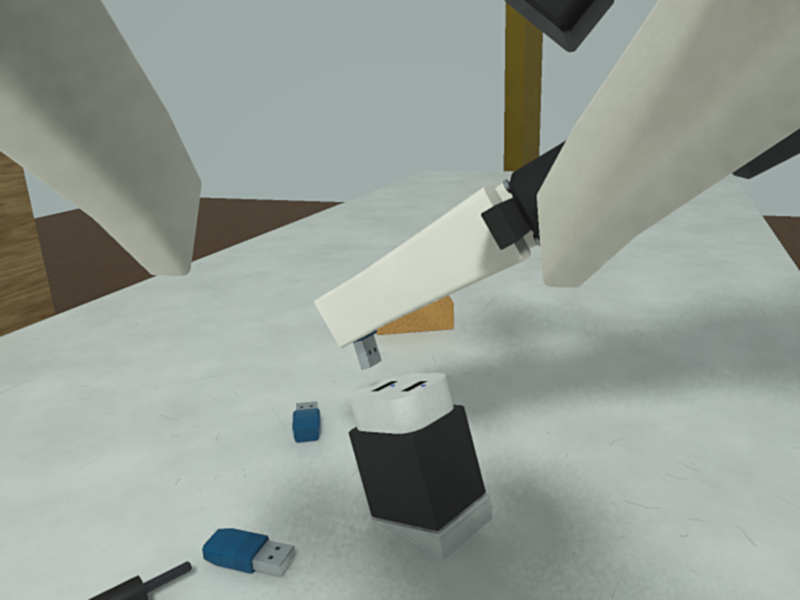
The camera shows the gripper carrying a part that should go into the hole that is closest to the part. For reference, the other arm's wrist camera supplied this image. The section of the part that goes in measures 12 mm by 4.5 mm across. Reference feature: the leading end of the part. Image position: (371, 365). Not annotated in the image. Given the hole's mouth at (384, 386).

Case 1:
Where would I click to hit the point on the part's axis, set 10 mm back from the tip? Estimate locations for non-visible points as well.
(364, 342)

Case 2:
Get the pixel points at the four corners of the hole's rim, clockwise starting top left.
(370, 391), (390, 381), (398, 381), (377, 391)

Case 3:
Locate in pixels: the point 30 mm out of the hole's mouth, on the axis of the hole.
(366, 318)

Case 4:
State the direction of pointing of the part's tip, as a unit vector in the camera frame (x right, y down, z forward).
[0.29, 0.95, 0.04]

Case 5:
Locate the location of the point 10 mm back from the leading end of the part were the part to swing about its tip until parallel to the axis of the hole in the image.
(365, 342)

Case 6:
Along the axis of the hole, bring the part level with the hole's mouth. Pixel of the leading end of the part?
(378, 389)

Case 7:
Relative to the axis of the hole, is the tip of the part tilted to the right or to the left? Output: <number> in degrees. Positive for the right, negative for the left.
2

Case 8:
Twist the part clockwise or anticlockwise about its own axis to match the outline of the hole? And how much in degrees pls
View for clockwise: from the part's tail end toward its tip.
23° clockwise

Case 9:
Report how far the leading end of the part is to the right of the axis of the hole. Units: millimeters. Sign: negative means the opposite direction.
-2.8

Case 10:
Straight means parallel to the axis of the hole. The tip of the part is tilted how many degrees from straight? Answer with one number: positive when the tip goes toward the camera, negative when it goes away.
+4°

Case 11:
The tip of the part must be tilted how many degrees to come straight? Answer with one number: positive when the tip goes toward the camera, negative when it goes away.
-4°

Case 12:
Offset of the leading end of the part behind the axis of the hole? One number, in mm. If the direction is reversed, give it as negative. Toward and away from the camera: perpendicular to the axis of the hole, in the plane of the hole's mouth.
-3.5

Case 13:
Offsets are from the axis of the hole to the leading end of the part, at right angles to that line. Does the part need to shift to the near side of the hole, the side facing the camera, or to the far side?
far

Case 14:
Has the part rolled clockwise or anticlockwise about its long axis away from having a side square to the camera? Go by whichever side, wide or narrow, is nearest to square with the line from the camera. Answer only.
Clockwise
